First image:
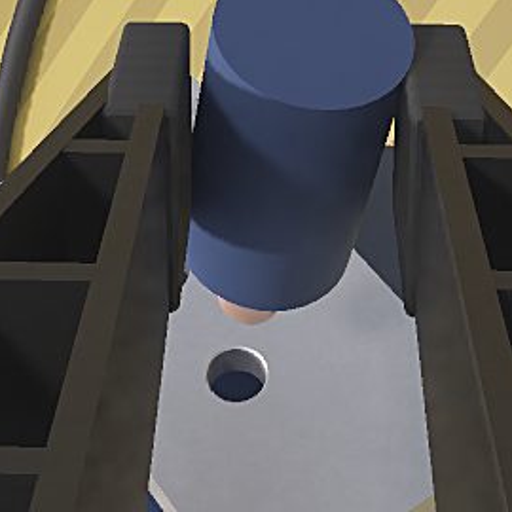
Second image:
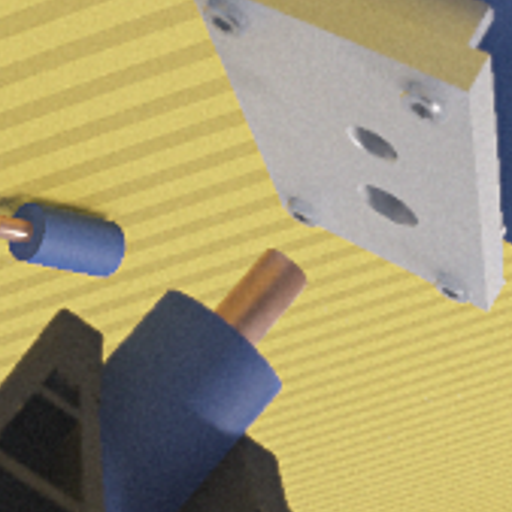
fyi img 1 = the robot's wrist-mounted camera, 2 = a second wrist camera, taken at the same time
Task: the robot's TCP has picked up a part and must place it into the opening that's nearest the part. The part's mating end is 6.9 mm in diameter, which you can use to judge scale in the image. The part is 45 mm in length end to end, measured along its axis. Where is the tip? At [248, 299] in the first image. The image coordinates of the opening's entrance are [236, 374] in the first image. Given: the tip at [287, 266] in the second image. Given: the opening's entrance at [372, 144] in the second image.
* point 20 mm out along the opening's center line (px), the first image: [232, 281]
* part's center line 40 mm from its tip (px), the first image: [304, 67]
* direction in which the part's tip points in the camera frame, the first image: [-0.11, 0.69, 0.71]
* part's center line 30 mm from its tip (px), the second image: [129, 448]
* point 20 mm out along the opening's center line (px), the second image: [294, 269]
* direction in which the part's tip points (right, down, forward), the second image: [0.67, -0.73, 0.14]
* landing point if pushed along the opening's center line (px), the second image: [371, 132]
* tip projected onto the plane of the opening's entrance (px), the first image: [251, 396]
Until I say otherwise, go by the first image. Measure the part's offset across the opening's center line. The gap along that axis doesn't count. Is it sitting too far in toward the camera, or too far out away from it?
Too far in toward the camera
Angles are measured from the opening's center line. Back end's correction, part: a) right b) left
b
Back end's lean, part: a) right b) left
a
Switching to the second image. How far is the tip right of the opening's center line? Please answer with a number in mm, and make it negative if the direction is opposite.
-1
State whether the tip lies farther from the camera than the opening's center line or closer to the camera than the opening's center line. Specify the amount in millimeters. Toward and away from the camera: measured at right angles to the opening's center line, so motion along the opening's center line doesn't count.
closer, 3 mm
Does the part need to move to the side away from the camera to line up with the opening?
Yes
